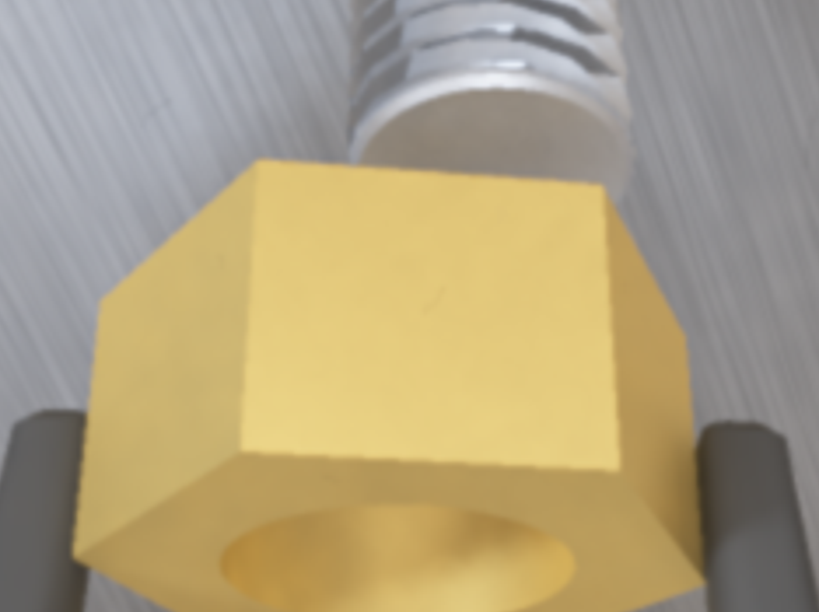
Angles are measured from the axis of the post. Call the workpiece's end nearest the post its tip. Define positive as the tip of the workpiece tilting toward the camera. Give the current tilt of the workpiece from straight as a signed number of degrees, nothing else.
5
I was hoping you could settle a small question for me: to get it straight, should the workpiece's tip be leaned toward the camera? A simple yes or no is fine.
No
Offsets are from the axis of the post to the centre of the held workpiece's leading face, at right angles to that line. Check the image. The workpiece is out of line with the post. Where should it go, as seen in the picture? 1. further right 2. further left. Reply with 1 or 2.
1
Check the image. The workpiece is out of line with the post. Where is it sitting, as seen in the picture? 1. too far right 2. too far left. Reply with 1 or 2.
2
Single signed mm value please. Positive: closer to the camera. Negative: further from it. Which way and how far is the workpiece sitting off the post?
1.2
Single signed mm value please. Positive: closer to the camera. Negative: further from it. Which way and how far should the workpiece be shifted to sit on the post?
-1.2
